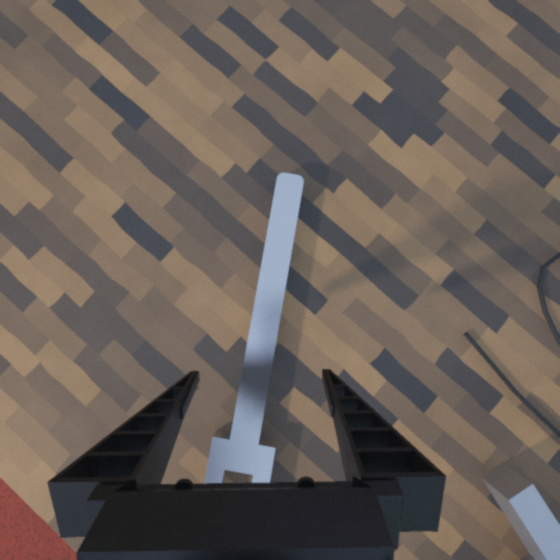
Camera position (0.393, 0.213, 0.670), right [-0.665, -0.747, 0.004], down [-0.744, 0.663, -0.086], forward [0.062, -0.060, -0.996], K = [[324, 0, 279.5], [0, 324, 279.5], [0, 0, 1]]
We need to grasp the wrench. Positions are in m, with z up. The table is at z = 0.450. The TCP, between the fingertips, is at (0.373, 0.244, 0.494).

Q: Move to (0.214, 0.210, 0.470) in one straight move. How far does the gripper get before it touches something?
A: About 0.132 m
